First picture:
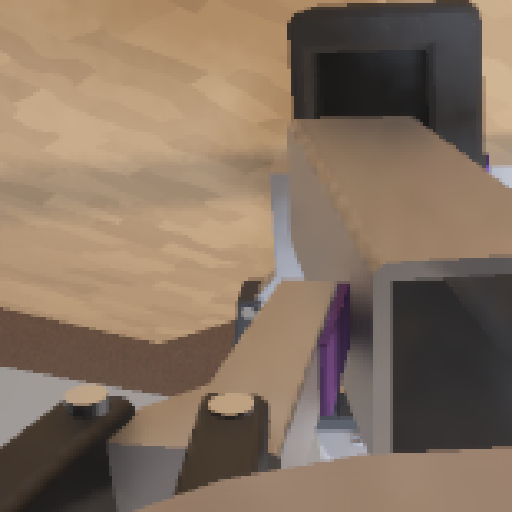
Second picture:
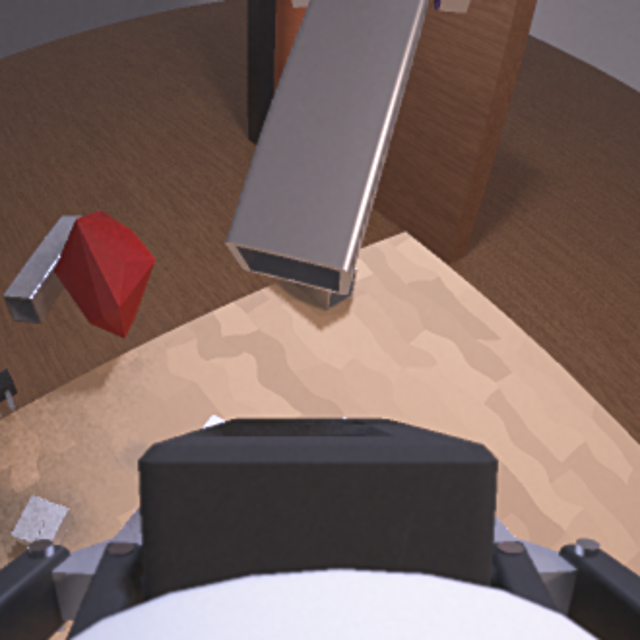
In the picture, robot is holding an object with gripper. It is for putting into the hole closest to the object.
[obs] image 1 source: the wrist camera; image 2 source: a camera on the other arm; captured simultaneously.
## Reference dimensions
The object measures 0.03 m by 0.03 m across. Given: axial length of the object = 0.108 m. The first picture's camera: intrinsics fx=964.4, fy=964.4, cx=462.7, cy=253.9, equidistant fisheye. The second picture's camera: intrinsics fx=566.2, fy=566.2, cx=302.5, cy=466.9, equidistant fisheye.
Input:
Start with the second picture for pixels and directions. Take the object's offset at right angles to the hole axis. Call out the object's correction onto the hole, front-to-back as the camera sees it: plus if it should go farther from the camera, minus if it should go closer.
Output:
+10 mm
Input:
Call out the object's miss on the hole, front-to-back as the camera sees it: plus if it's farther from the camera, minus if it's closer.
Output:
-10 mm
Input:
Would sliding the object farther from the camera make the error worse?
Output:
No
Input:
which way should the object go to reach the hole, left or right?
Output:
right
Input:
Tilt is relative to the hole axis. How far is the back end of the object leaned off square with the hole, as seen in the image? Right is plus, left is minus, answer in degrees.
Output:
15°
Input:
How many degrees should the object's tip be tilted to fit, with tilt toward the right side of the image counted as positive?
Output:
15°
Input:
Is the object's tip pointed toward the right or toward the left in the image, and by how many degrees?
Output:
Toward the left, 15°
